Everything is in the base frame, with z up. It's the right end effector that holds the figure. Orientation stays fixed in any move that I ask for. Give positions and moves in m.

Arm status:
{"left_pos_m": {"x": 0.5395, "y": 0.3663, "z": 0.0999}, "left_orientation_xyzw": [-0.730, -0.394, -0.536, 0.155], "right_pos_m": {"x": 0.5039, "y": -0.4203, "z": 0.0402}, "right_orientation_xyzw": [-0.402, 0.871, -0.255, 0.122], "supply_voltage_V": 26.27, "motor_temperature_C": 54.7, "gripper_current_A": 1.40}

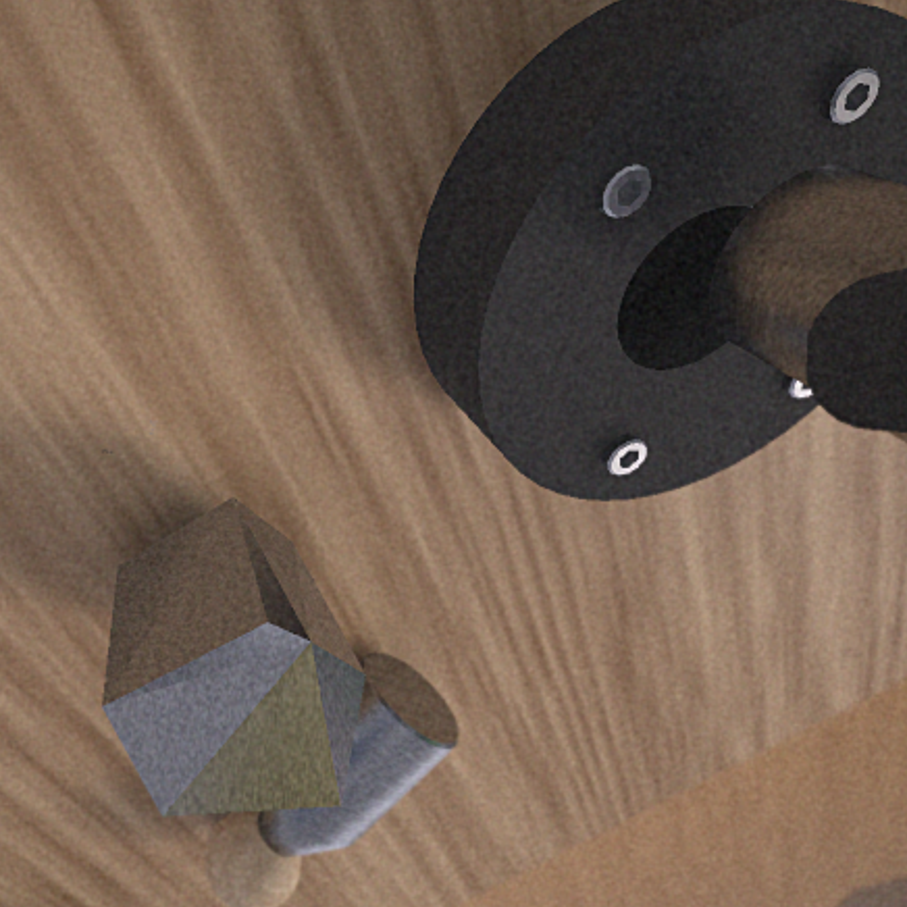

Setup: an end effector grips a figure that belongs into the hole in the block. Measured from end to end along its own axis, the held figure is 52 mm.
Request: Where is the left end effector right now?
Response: {"x": 0.5395, "y": 0.3663, "z": 0.0999}

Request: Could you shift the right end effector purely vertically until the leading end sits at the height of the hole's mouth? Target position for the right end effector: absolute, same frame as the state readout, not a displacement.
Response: {"x": 0.5039, "y": -0.4203, "z": 0.0319}

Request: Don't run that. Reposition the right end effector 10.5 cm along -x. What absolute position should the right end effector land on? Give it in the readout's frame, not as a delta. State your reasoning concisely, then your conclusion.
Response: Now at {"x": 0.5039, "y": -0.4203, "z": 0.0402}
Move by {"x": -0.1050, "y": 0.0000, "z": 0.0000}
x: 0.5039 - 0.1050 = 0.3989
y: -0.4203 + 0.0000 = -0.4203
z: 0.0402 + 0.0000 = 0.0402
Final answer: {"x": 0.3989, "y": -0.4203, "z": 0.0402}
